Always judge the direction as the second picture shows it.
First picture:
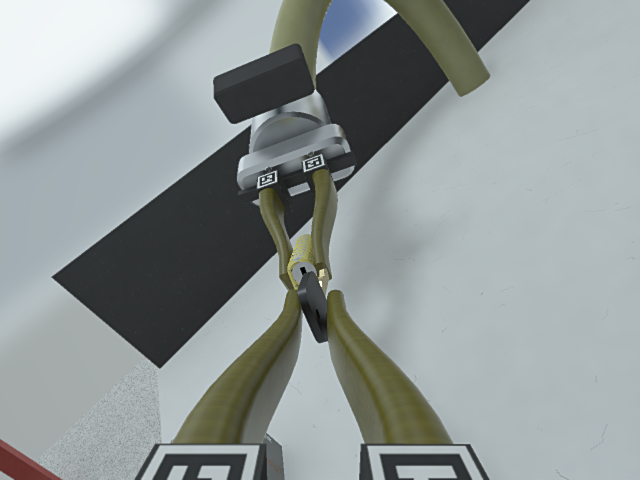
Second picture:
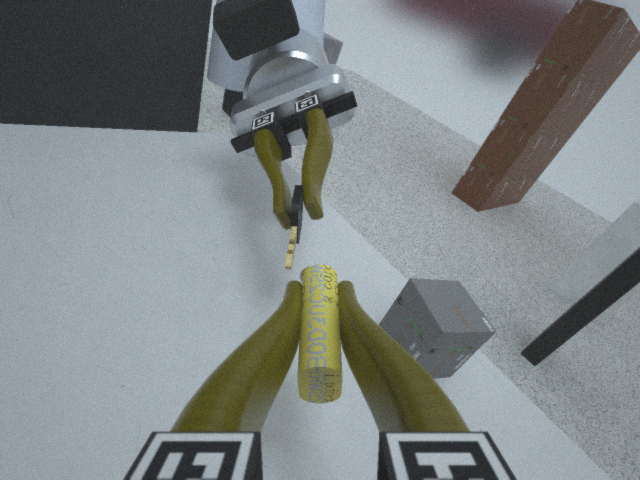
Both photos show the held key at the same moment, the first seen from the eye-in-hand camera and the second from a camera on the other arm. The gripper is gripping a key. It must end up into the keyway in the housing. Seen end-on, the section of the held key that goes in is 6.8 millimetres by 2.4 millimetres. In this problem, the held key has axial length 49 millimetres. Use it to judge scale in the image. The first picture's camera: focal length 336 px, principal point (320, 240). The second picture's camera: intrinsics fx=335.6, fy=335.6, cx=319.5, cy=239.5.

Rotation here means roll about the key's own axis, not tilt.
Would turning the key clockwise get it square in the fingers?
No

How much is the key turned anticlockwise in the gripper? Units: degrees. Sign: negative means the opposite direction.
-22
